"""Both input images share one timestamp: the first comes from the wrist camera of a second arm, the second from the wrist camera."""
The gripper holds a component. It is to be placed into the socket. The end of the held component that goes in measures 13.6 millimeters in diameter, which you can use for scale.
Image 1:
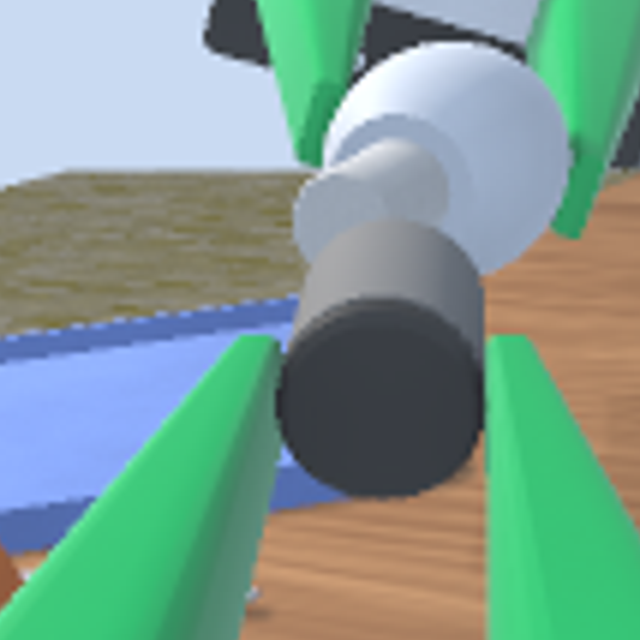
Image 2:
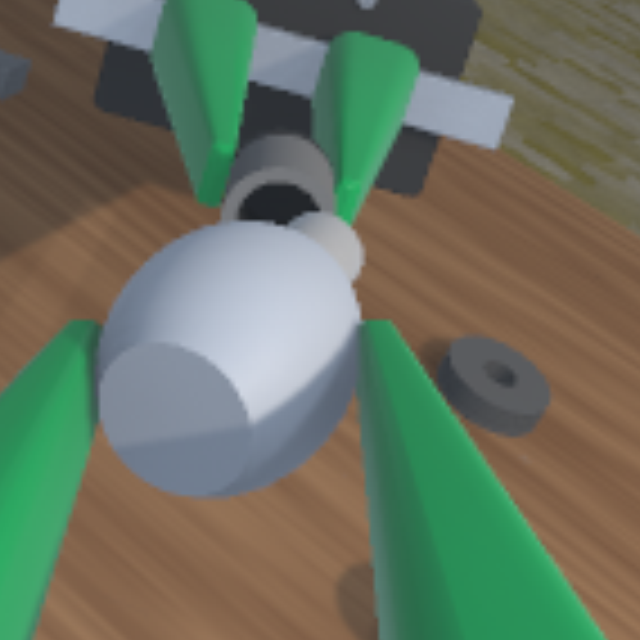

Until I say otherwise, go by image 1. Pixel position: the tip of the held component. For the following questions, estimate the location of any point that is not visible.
(341,227)
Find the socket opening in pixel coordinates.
(393,304)
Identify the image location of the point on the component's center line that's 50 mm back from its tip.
(479,141)
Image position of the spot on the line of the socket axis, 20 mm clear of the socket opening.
(402,234)
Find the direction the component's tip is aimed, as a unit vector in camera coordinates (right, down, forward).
[-0.33, 0.15, -0.93]
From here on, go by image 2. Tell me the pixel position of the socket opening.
(278,222)
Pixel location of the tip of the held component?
(323,250)
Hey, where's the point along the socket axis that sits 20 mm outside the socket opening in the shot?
(276,268)
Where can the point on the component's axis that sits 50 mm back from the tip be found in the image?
(190,400)
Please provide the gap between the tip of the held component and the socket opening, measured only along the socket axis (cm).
1.47 cm
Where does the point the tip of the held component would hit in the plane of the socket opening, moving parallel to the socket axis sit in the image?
(321,217)
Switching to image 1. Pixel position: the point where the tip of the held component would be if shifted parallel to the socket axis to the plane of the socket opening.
(330,278)
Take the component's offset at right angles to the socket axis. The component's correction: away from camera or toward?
Away from the camera.
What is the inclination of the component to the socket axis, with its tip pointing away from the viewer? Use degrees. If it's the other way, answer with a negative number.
-3
